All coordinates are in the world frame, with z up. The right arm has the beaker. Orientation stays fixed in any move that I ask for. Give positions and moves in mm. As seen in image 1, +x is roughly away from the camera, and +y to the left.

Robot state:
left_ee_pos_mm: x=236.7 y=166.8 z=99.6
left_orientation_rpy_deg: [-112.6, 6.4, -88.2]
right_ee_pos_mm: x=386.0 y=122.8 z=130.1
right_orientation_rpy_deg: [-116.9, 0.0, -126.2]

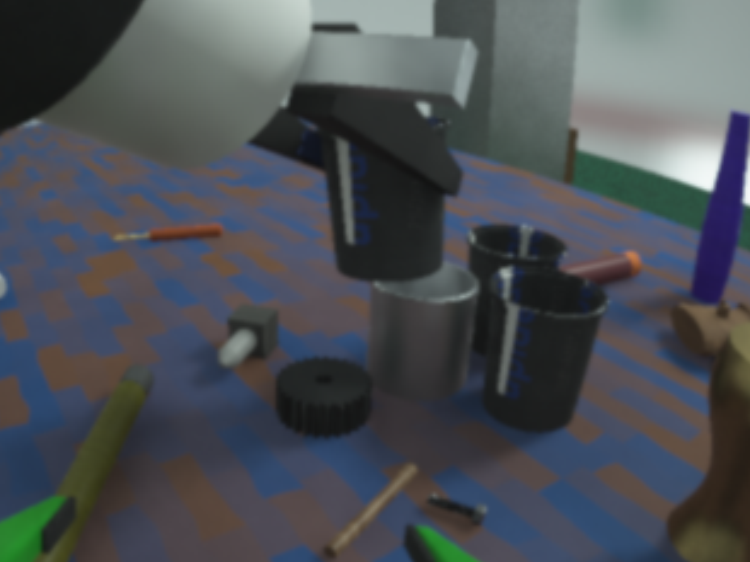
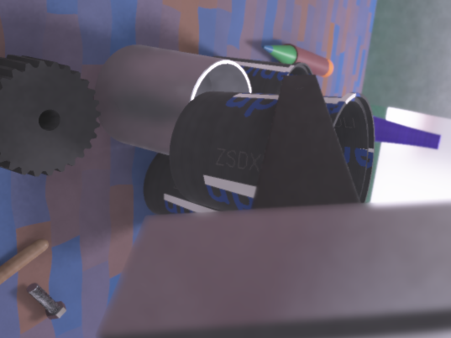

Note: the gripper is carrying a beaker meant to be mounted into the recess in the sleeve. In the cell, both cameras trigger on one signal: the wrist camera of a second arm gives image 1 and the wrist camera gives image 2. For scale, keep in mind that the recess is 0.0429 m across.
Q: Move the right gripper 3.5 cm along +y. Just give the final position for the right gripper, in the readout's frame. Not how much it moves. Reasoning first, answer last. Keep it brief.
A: Now at x=386.0 y=122.8 z=130.1
Move by x=0.0 y=35.0 z=0.0
x: 386.0 + 0.0 = 386.0
y: 122.8 + 35.0 = 157.8
z: 130.1 + 0.0 = 130.1
=> x=386.0 y=157.8 z=130.1

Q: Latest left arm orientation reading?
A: [-112.6, 6.4, -88.2]
